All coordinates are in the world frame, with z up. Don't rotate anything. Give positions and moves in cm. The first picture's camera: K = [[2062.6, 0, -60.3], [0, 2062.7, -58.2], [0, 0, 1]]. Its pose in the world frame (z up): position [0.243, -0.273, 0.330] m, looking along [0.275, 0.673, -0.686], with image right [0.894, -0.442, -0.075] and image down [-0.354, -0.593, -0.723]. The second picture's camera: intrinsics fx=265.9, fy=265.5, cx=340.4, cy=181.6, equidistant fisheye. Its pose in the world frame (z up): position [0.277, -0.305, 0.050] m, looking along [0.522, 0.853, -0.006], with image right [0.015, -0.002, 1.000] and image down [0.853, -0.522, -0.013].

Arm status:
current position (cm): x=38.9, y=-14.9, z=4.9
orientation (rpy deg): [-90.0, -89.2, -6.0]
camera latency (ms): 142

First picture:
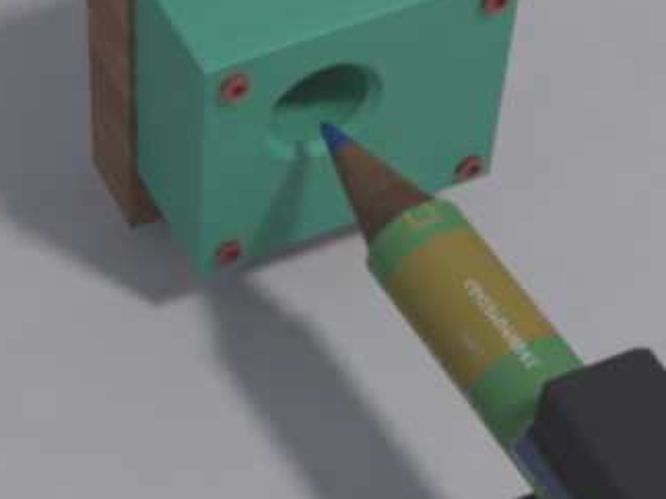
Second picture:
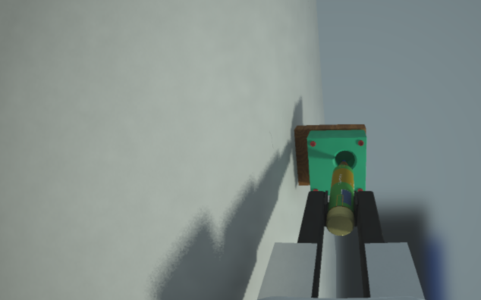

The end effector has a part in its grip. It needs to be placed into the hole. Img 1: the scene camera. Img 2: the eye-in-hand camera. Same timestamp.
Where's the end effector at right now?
x=38.9, y=-14.9, z=4.9
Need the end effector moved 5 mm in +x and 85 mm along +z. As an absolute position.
x=39.4, y=-14.9, z=13.4
